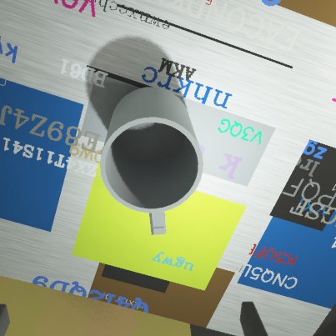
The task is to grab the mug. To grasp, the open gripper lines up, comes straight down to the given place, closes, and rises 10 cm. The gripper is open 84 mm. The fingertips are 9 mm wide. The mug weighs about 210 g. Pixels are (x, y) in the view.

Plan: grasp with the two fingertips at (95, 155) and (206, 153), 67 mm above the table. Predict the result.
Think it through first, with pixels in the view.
Way in: clear.
The fingers overlap it by 28 mm from their tips.
Width at the pads: 71 mm
Once gripped, the pads press on it head-on.
Weight: about 210 g
Center of mass: (151, 149), 9 mm horizontally from the middle of where it's gripped
The pads can hold that.
Answer: It's held firmly, and lifts cleanly.
